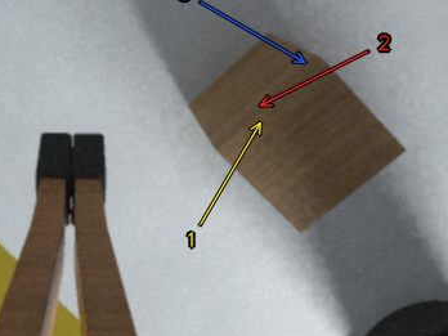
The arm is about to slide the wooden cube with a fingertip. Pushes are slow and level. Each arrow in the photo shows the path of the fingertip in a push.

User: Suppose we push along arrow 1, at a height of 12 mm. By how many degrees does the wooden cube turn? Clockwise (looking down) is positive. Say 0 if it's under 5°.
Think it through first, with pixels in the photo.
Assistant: The push goes from [200, 224] to [260, 123].
In the photo, it goes mostly up.
The center of mass is at [283, 125]. Projected to the push's height, it's at [270, 112].
The push's line passes through the center of mass.
Pushing up, through the center of mass, slides it with almost no turn.
Answer: 0
